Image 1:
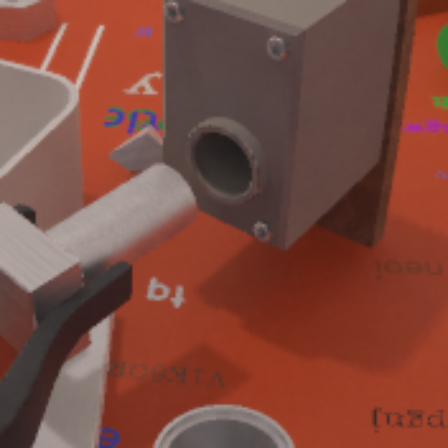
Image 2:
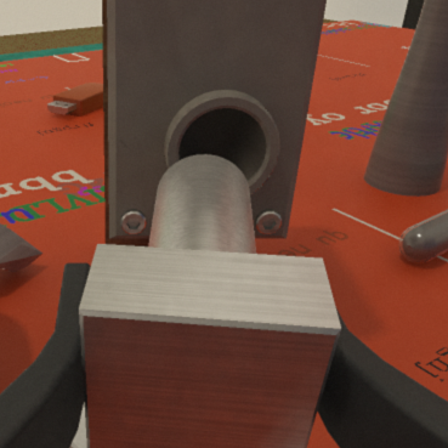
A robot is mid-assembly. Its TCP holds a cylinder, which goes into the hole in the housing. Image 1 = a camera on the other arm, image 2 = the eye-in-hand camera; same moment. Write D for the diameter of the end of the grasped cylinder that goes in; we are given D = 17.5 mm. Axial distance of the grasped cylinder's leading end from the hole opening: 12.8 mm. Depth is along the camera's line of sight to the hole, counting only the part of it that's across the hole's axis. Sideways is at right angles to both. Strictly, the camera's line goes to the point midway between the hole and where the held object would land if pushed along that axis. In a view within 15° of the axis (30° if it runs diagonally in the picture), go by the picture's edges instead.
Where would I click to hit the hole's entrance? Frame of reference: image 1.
[221, 165]

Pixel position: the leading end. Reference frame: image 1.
[172, 194]

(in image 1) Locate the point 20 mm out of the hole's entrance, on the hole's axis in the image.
[171, 203]

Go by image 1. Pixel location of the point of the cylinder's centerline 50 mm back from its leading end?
[10, 297]

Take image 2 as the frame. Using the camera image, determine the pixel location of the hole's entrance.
[222, 153]

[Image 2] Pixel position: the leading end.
[202, 197]

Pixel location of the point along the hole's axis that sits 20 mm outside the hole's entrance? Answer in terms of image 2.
[239, 192]

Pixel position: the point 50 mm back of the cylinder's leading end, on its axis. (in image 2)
[197, 391]

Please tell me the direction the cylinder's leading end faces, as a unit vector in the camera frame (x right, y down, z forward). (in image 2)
[0.13, -0.59, 0.80]

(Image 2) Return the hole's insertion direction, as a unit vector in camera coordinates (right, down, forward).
[0.00, -0.53, 0.85]

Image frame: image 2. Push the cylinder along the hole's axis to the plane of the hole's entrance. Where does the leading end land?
[195, 172]

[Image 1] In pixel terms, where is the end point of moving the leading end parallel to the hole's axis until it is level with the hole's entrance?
[203, 171]

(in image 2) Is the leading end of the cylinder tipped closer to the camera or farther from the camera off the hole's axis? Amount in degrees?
closer, 1 degree

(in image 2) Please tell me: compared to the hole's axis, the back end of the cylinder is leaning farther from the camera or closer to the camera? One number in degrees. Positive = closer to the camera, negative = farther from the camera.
-1

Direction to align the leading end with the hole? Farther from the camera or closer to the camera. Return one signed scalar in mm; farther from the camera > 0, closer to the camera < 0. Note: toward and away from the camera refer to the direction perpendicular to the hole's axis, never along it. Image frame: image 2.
-1.7

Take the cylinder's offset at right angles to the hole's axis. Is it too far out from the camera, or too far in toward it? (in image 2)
Too far out from the camera, 1.7 mm.

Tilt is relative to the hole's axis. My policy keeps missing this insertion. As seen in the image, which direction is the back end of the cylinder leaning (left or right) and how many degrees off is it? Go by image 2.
Left, 8 degrees

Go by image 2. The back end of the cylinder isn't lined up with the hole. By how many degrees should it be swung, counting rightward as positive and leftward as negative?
+8°

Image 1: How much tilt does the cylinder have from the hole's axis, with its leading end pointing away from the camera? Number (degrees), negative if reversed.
-8

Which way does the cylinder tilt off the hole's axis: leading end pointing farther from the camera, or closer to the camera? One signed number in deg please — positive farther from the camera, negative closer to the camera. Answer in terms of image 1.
-8
